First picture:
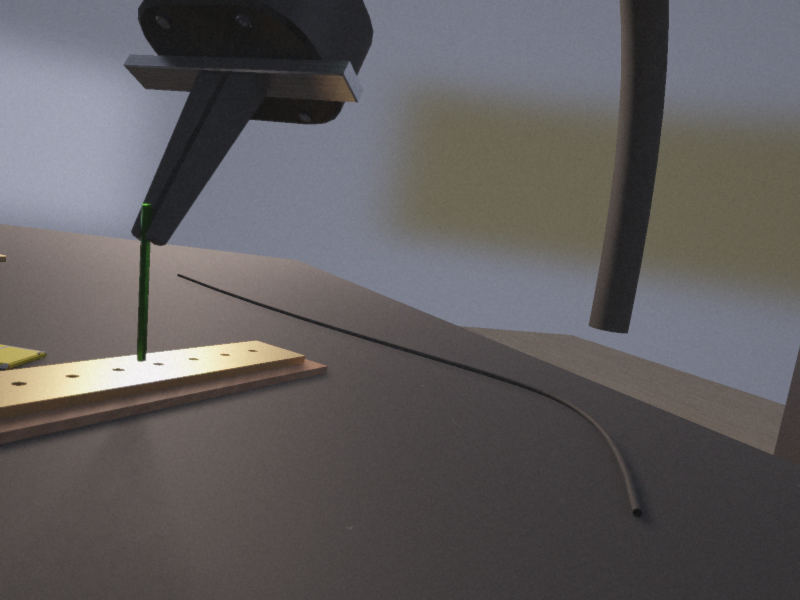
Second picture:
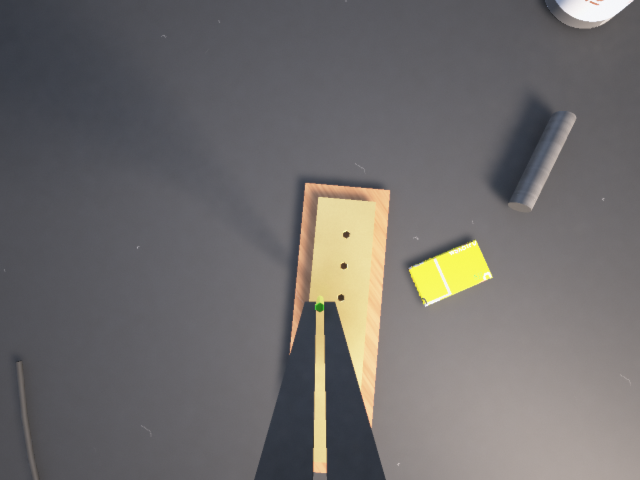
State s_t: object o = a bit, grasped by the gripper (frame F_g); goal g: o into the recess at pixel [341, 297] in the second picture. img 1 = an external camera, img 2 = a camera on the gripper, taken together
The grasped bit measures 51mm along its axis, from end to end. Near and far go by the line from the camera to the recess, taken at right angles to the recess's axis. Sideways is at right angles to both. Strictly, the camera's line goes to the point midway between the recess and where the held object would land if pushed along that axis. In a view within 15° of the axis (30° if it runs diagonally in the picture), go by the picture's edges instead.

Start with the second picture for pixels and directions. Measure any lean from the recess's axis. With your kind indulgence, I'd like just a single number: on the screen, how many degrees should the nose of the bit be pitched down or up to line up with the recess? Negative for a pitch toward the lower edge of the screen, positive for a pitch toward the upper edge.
+5°
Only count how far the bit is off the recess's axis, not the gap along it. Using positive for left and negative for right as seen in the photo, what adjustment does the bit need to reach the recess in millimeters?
-10 mm
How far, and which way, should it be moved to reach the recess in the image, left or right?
10 mm right
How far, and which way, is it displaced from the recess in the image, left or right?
10 mm left
